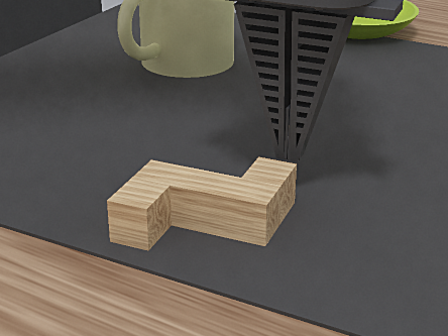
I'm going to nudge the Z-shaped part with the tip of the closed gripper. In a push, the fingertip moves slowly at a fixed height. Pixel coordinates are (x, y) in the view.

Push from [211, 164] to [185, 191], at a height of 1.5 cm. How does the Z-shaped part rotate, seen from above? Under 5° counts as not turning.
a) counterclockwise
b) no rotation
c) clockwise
a
